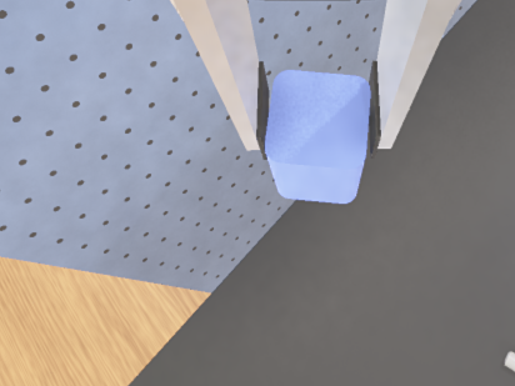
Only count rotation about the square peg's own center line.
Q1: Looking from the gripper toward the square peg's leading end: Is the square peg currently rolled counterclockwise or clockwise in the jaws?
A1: clockwise
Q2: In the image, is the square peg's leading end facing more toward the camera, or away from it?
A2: away
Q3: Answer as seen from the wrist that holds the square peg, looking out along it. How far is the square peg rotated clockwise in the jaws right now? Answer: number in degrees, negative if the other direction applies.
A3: +6
